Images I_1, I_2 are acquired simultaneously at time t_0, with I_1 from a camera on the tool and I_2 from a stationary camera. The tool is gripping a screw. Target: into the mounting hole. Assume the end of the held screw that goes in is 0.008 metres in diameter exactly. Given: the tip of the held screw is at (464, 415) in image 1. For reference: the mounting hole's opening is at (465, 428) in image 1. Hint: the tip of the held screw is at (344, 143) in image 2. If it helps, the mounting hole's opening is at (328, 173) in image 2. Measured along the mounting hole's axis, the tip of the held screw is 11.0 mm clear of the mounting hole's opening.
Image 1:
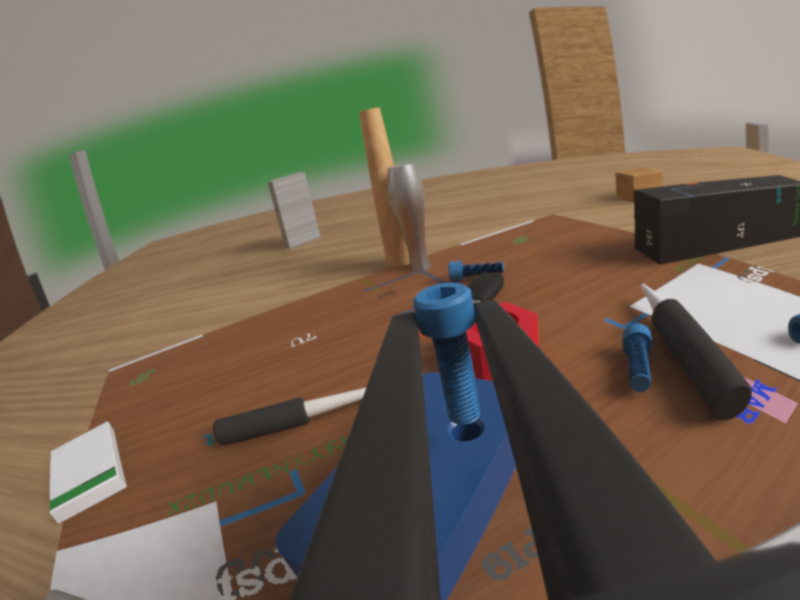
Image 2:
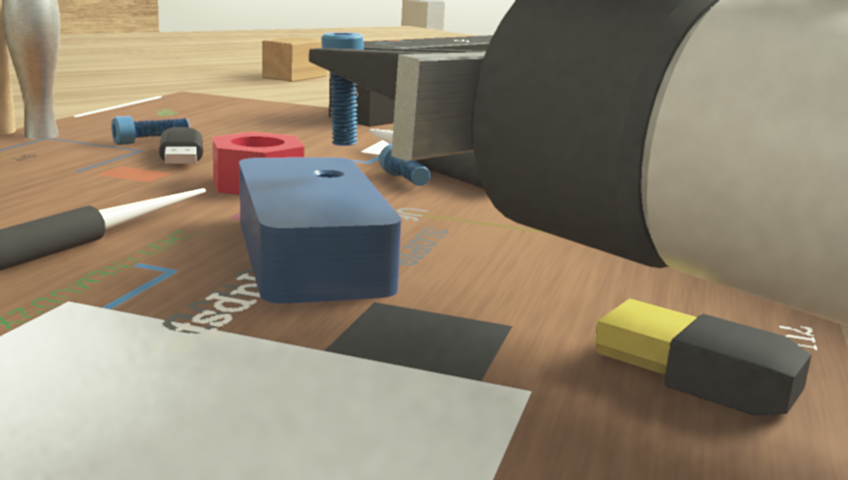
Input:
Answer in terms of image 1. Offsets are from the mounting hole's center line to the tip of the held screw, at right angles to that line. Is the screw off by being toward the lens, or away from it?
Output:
Toward the lens, 7 mm.
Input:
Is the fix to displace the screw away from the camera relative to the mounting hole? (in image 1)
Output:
Yes
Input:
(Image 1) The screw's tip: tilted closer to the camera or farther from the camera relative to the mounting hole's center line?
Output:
closer
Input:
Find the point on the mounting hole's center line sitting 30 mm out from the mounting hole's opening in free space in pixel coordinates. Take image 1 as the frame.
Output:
(452, 334)
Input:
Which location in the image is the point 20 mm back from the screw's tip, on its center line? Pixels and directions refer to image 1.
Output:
(451, 345)
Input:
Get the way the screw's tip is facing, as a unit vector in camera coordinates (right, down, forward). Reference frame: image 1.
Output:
[0.22, 0.90, 0.37]
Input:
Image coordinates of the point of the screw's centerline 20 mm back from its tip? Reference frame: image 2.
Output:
(343, 77)
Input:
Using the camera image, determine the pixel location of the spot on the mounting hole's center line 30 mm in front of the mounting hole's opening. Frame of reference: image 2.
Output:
(330, 77)
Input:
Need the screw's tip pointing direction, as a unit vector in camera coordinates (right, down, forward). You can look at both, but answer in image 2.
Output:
[-0.01, 0.95, 0.31]
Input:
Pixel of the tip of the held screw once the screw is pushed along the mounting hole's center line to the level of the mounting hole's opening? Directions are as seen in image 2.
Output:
(343, 178)
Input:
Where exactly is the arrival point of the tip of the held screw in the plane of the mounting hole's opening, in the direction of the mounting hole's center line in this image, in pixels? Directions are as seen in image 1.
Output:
(468, 447)
